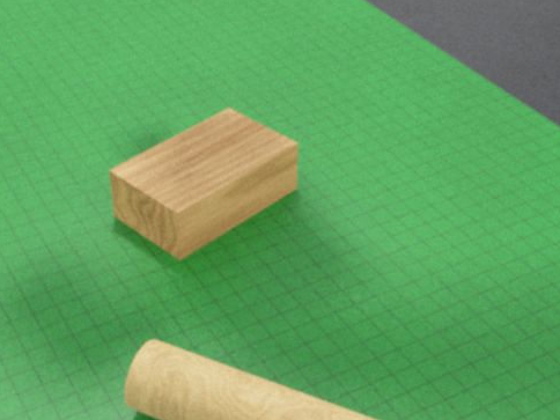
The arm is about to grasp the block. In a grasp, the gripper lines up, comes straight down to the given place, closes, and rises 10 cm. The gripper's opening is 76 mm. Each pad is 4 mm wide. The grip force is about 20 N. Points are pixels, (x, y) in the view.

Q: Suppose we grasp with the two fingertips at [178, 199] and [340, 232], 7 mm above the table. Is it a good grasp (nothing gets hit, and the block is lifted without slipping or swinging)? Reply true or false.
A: false
